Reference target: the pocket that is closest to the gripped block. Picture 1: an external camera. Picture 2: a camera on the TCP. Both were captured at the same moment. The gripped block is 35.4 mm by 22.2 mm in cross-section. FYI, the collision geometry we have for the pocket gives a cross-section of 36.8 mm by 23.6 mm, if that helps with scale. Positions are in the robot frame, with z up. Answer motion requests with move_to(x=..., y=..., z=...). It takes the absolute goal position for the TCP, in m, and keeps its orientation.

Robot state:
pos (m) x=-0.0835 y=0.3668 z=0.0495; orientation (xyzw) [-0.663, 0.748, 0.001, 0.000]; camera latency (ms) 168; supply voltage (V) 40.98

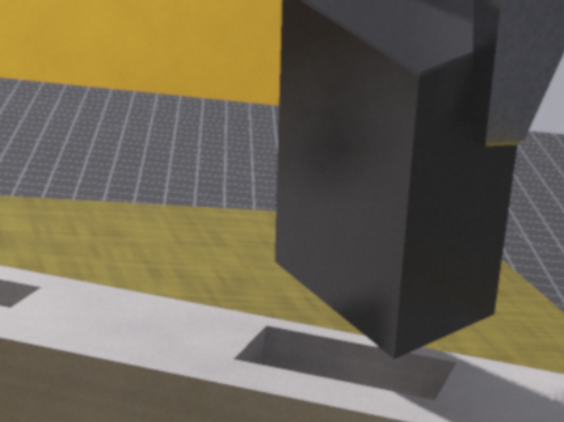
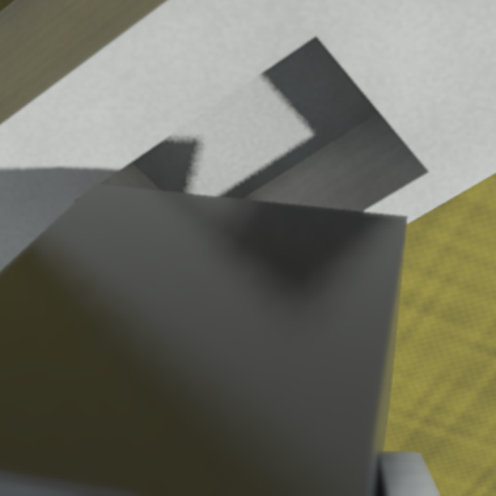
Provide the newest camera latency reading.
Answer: 168 ms
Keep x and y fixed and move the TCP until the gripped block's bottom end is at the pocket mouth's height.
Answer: move_to(x=-0.0835, y=0.3668, z=0.0359)
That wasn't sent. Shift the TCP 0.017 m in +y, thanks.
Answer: move_to(x=-0.0835, y=0.3838, z=0.0495)
